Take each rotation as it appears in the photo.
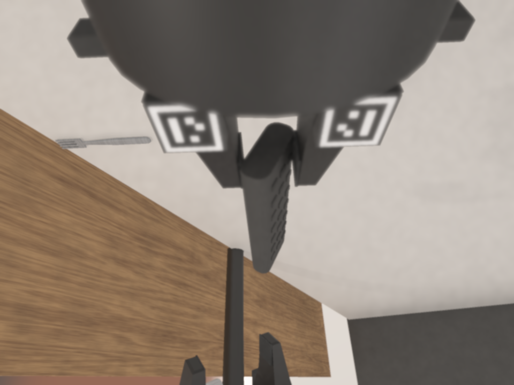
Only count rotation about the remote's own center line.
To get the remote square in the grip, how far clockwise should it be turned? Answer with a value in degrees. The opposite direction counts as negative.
-27

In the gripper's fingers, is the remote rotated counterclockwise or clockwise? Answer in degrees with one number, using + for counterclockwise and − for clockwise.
-27
